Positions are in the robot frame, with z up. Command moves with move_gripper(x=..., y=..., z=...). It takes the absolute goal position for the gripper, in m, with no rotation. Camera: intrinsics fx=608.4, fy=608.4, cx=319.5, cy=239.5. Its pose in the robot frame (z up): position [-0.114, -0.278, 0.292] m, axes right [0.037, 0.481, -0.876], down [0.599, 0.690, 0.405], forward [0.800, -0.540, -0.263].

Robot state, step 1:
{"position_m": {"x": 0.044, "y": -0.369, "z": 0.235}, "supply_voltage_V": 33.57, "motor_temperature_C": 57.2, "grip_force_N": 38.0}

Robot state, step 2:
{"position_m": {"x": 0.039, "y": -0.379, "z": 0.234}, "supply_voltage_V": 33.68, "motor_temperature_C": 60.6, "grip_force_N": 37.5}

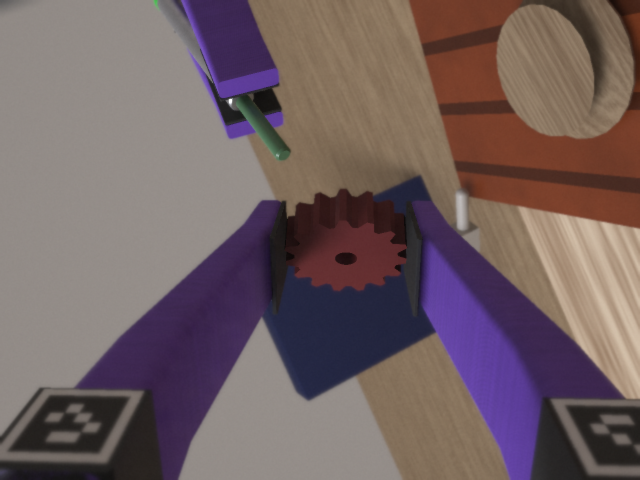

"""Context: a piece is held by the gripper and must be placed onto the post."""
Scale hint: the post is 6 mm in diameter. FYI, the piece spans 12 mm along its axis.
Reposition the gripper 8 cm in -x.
move_gripper(x=-0.041, y=-0.379, z=0.234)
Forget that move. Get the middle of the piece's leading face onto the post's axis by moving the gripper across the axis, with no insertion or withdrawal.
move_gripper(x=0.039, y=-0.379, z=0.236)
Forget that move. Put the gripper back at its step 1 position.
move_gripper(x=0.044, y=-0.369, z=0.235)
